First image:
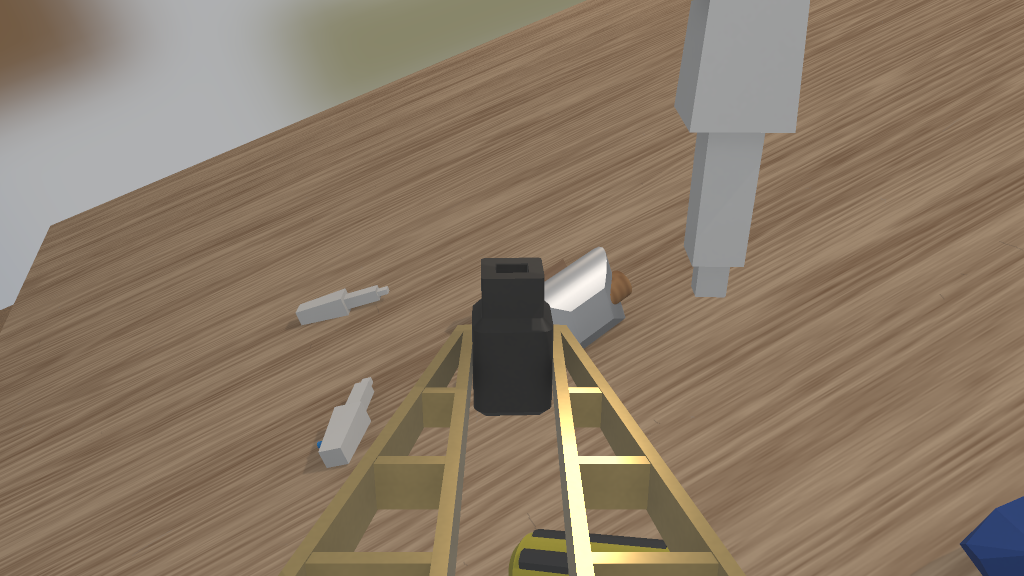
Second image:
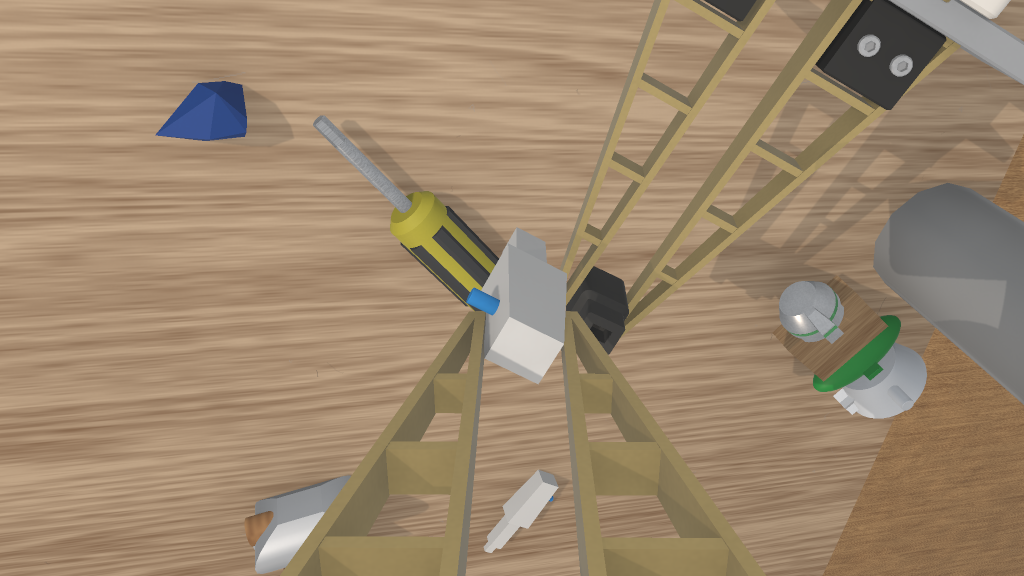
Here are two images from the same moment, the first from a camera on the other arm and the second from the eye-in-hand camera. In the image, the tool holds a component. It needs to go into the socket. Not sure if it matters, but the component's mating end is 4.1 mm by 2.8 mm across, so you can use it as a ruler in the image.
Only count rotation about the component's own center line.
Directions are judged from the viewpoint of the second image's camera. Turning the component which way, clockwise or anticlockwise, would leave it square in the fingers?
anticlockwise
